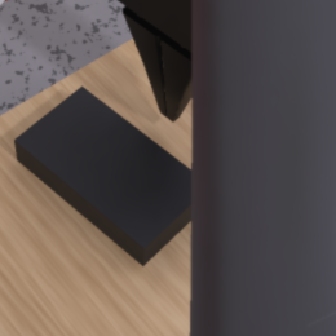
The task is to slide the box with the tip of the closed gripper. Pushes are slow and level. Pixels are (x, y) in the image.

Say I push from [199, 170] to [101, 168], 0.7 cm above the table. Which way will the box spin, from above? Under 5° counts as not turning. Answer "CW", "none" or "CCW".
none

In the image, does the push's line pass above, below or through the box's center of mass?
Through it

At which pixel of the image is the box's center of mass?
[111, 172]

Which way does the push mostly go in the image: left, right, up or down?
left
